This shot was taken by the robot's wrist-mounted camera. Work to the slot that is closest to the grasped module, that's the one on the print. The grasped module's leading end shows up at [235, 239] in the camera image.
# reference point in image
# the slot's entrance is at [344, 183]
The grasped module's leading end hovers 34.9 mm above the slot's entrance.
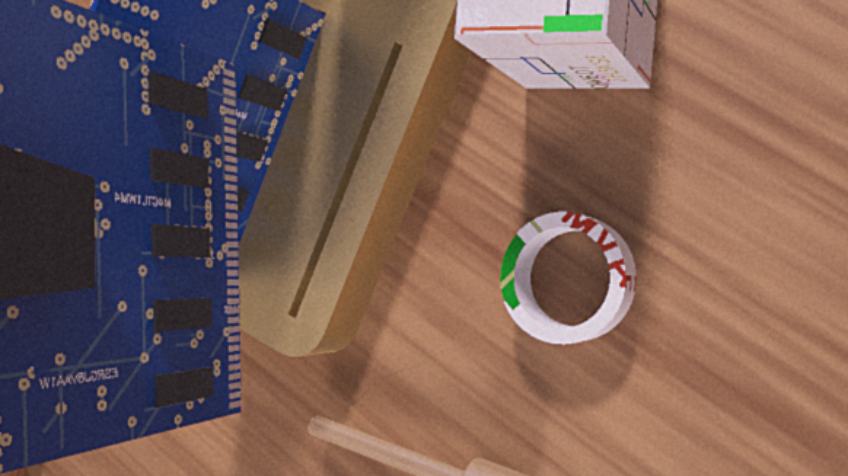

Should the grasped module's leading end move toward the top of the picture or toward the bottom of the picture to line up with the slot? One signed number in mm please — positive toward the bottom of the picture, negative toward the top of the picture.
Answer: -17
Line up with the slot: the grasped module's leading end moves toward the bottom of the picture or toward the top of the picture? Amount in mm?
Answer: up, 17 mm
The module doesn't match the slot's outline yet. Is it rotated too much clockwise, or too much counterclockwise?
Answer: It's rotated too much counterclockwise.
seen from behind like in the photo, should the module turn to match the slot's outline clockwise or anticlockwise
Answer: clockwise
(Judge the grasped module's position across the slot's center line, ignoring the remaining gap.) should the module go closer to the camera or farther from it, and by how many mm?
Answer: closer to the camera, 1 mm
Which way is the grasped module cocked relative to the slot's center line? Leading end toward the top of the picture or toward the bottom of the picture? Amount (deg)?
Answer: up, 1°
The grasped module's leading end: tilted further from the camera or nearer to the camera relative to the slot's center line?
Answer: further
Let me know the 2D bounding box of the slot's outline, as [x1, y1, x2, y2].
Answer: [288, 43, 402, 316]
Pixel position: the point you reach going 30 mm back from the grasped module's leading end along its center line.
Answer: [123, 232]
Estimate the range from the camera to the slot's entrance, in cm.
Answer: 20.9 cm
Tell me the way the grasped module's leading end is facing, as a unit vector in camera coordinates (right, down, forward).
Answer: [0.29, -0.03, 0.96]
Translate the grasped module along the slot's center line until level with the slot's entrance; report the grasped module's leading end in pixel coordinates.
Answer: [330, 247]
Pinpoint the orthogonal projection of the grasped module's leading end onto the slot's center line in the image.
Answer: [251, 162]
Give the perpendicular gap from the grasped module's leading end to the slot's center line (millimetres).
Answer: 17 mm
